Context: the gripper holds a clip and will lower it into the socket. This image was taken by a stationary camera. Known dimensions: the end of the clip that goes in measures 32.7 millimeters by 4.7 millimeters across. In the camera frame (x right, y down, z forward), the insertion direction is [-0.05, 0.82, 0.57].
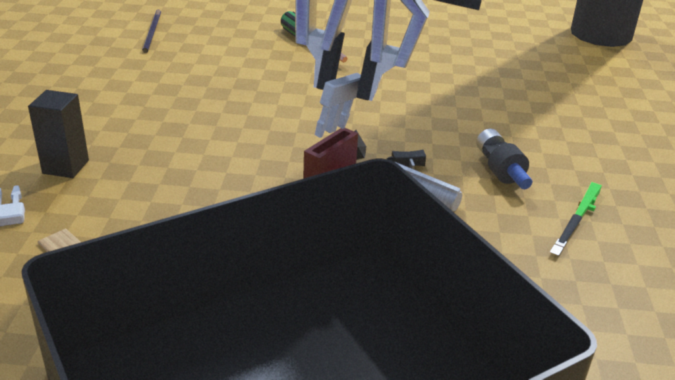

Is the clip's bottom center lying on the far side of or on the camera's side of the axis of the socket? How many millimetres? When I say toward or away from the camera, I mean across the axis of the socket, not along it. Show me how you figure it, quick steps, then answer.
Bottom at [329, 131], socket at [331, 141]
Gap along the axis ≈ 6.3 mm
Pushed straight in, it lands at [329, 139]
Its miss has a component of 2.1 px away from the camera
Scale that way ≈ 0.8 px/mm
Offset = 2.1 / 0.8 = 2.6 mm
Final answer: 2.6 mm to the far side
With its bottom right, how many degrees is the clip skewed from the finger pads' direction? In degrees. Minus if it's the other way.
-6
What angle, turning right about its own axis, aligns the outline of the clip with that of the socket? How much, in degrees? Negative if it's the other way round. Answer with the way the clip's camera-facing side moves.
-2
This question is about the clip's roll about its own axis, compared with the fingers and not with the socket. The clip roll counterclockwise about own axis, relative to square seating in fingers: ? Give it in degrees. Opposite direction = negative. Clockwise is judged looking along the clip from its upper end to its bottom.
-24
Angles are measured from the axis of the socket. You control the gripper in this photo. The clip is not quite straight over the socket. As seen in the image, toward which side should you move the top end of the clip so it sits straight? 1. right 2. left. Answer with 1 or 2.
2
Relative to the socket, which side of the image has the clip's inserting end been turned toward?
Left
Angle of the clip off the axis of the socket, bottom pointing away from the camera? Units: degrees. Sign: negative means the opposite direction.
-5
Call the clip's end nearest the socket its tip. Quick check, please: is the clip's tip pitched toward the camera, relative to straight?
Yes
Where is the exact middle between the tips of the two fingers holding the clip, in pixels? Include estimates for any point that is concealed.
[345, 89]
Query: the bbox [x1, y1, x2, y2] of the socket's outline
[311, 130, 351, 154]
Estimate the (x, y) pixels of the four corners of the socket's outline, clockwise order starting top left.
[311, 150], [343, 130], [351, 133], [318, 154]
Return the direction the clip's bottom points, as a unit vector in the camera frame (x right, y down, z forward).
[-0.27, 0.83, 0.48]
